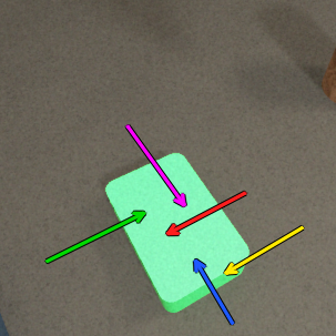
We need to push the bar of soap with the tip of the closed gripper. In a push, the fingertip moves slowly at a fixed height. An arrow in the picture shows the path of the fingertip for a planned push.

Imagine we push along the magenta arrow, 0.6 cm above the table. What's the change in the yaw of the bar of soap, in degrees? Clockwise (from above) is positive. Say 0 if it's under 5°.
22

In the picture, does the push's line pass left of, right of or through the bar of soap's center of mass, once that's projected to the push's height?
Right of it

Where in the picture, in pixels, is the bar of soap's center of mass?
[174, 227]

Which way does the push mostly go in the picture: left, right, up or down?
down

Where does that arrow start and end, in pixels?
From [127, 126] to [184, 204]
